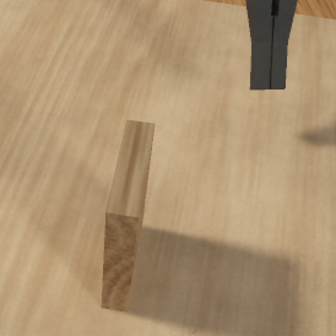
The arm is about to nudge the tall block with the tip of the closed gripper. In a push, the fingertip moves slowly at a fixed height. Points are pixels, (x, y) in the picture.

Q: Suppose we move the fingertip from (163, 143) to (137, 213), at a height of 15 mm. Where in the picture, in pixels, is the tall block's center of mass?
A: (126, 220)

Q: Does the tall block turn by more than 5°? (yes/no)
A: no
